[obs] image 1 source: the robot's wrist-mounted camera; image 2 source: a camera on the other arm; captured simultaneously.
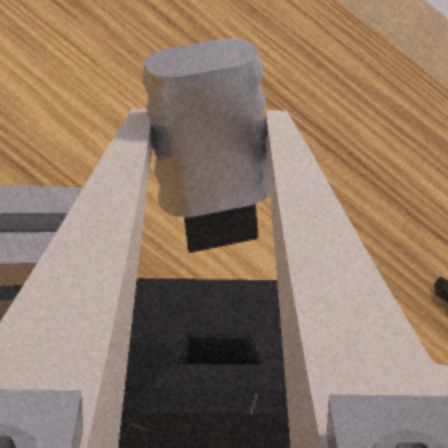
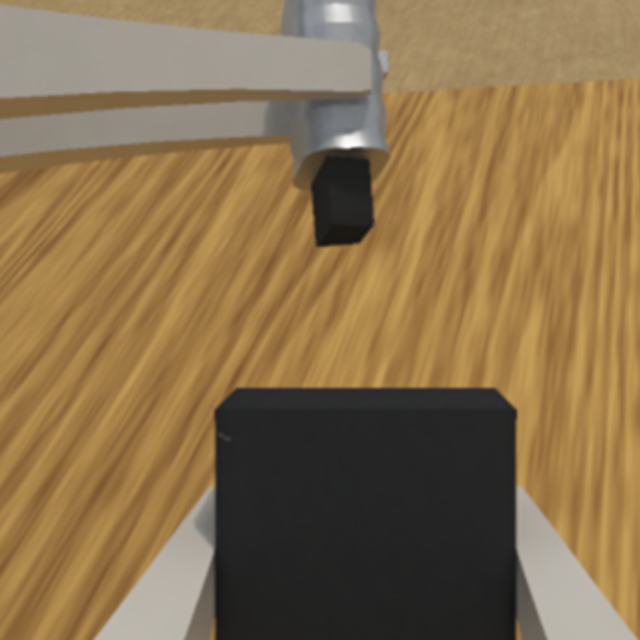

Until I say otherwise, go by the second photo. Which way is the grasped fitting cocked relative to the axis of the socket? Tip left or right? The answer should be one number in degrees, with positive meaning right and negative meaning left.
4
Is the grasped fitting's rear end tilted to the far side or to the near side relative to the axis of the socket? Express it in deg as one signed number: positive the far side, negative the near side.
6
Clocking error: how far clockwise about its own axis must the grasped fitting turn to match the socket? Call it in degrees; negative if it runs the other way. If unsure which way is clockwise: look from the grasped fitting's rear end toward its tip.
13
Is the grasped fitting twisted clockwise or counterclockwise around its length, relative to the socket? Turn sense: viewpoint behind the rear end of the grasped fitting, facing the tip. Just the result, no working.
Counterclockwise
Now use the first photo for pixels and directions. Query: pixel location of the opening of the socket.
(217, 348)
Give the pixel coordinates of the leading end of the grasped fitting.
(219, 236)
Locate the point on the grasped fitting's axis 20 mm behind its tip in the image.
(207, 122)
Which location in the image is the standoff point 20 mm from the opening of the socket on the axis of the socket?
(220, 237)
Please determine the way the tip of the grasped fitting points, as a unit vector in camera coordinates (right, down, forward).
[0.09, 0.90, 0.43]
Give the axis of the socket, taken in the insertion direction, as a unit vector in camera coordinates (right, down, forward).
[-0.01, 0.93, 0.36]
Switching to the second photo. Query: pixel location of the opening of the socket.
(325, 389)
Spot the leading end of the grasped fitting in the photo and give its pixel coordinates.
(345, 235)
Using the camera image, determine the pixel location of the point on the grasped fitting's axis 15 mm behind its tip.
(335, 115)
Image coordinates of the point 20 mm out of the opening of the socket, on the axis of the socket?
(325, 224)
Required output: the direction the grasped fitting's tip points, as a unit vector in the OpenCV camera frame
[0.08, 0.99, -0.08]
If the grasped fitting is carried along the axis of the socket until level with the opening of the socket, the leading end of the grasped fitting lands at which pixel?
(345, 389)
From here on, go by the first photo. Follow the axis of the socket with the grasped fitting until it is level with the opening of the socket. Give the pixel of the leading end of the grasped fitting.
(217, 339)
